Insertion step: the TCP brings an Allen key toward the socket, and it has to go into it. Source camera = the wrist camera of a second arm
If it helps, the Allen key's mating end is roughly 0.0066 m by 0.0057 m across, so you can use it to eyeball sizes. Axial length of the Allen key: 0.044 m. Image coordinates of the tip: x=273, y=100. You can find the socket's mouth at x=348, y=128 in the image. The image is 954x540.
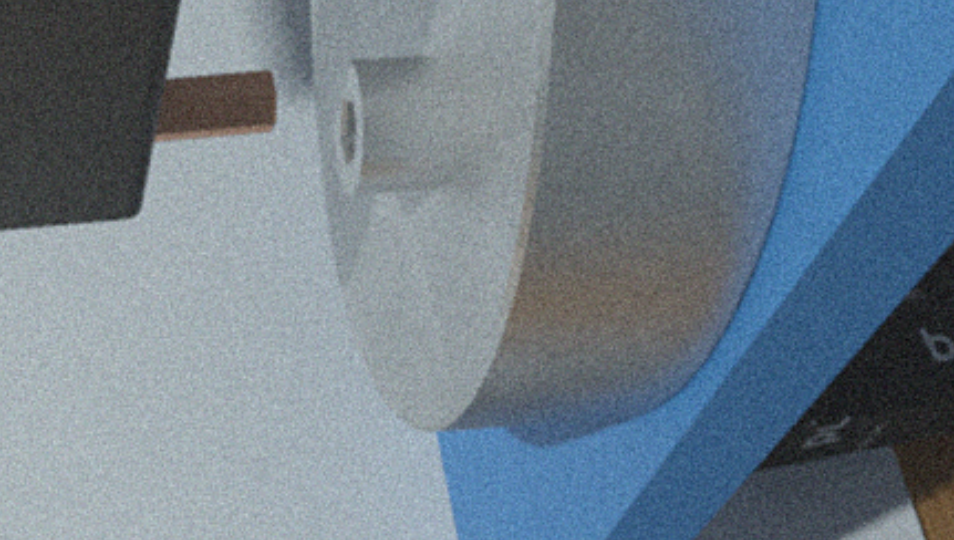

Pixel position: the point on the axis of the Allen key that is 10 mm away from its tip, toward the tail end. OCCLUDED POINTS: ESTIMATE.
x=177, y=109
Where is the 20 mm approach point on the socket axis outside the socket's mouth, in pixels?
x=155, y=140
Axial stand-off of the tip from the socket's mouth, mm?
7.3 mm
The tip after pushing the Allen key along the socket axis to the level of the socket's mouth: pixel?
x=342, y=96
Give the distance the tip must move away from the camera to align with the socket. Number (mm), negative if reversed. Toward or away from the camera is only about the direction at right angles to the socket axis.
-2.6
